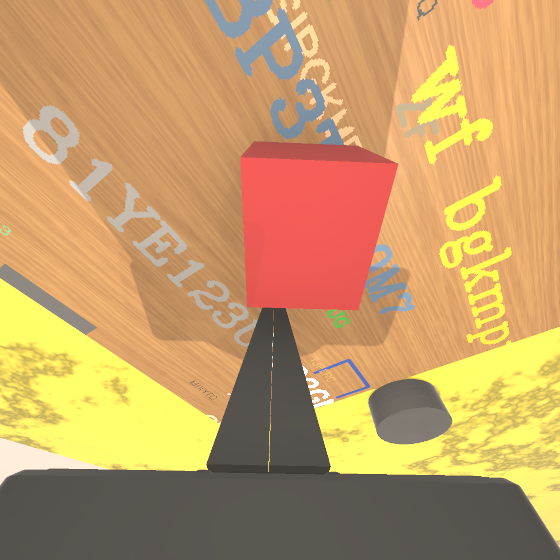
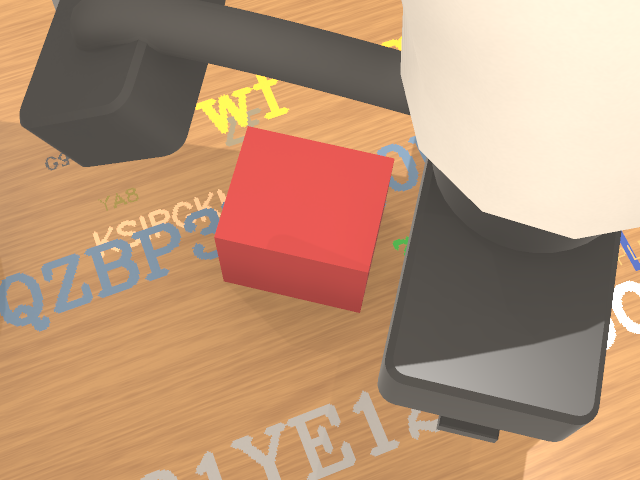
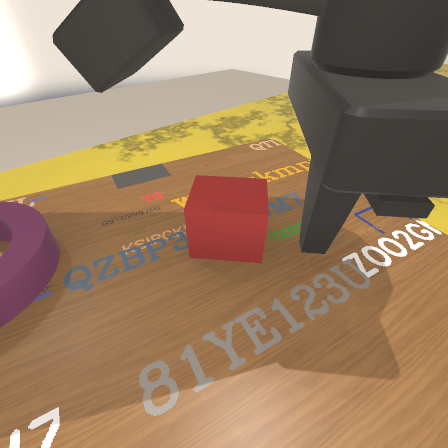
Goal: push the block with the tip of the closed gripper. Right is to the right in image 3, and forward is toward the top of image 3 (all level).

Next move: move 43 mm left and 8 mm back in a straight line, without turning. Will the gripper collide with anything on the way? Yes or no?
Yes
